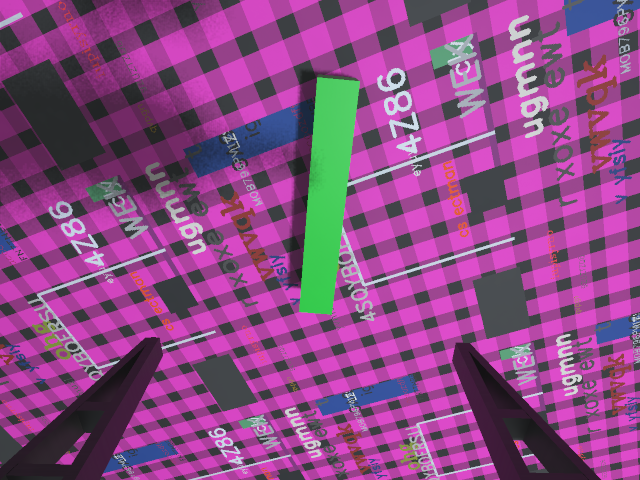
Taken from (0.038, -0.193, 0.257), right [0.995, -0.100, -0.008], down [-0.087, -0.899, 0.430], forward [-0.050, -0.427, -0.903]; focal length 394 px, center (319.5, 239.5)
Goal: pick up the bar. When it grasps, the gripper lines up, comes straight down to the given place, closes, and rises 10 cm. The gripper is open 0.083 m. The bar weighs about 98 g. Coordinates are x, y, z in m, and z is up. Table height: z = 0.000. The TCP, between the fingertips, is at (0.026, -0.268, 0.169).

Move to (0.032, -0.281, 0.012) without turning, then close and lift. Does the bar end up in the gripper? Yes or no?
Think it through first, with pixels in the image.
Open fingertips: (265, 200) and (391, 202)
Their height above the table: 0.012 m
Way in: clear.
The fingers overlap it by 0.019 m from their tips.
Width at the pads: 0.023 m
Once gripped, the pads press on it head-on.
Weight: about 98 g
Center of mass: (325, 203), 0.001 m horizontally from the middle of where it's gripped
The pads can hold that.
Answer: Yes

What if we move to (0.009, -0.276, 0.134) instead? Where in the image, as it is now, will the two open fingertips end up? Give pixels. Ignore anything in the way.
(158, 302) and (379, 306)

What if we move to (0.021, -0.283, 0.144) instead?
(186, 330) and (417, 334)

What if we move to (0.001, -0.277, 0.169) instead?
(89, 376) and (369, 381)

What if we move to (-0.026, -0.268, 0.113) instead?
(92, 264) and (289, 268)

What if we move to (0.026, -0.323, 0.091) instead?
(245, 327) and (404, 330)

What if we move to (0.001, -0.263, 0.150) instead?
(105, 299) and (359, 304)
